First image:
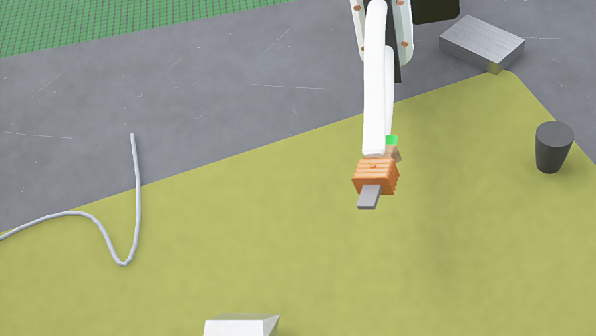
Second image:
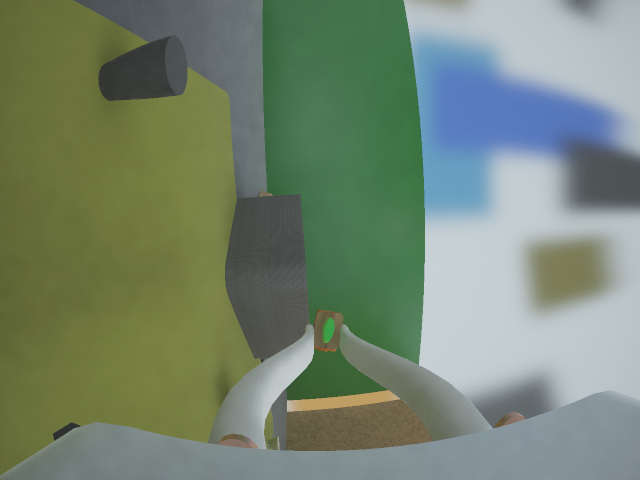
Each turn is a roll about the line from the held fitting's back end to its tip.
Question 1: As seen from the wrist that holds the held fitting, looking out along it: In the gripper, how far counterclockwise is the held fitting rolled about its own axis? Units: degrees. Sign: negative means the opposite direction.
-10

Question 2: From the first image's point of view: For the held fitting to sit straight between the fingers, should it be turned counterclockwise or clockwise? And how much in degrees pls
10 deg clockwise
